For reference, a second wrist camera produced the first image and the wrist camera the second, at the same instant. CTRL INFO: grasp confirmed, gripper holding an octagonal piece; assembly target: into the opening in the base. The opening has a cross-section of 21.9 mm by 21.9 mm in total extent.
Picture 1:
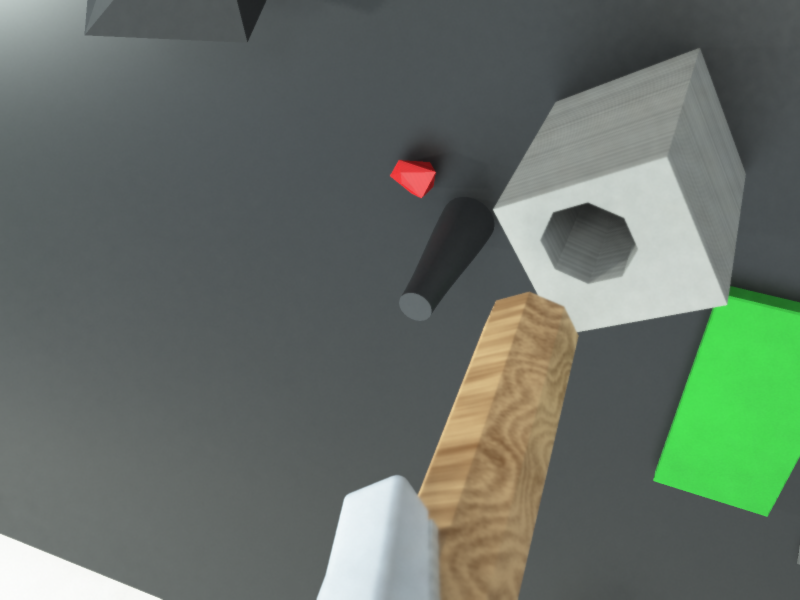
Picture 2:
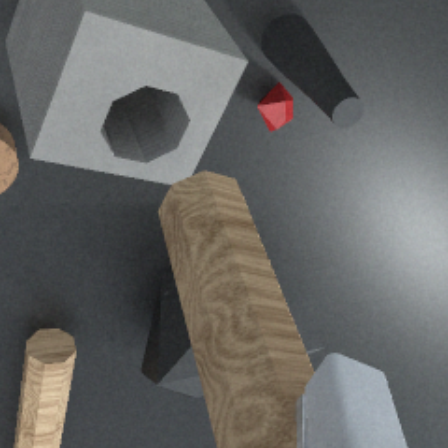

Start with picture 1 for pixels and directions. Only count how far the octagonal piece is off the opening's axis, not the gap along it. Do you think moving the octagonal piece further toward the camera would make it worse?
No
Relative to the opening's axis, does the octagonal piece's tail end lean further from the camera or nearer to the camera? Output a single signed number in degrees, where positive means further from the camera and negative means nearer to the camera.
-4
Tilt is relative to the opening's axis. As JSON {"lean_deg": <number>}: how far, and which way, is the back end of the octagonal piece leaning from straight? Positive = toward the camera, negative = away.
{"lean_deg": 4}
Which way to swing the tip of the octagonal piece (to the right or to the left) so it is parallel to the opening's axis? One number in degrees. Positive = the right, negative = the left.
4
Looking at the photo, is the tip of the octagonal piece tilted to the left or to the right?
To the left.
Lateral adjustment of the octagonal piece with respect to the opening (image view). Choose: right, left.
Right
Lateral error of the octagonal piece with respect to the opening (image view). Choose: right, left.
Left
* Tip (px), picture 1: (530,330)
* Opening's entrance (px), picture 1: (588,244)
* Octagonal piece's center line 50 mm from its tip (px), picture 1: (475,506)
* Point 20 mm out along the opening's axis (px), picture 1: (569,293)
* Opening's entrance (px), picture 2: (146,125)
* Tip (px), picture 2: (202,207)
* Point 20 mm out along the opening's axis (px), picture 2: (166,170)
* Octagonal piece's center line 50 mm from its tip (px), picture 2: (258,378)
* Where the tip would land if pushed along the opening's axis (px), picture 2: (166,131)
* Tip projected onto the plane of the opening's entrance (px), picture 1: (565,249)
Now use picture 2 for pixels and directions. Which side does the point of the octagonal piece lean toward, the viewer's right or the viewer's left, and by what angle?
The viewer's right, 5°
